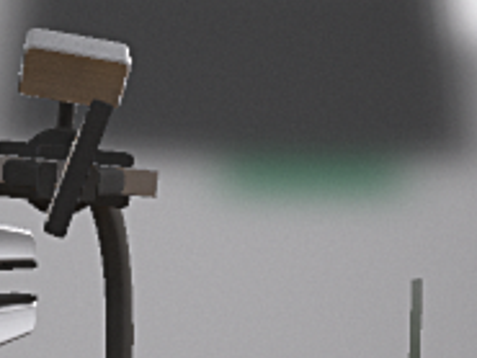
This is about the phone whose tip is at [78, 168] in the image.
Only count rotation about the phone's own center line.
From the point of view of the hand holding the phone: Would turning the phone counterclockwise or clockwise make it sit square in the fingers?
clockwise

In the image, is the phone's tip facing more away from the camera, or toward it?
toward

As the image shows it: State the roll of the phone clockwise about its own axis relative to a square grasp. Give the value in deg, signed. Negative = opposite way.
15

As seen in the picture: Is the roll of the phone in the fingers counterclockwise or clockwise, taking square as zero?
clockwise

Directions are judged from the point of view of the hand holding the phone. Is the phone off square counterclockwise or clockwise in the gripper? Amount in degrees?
counterclockwise, 15 degrees
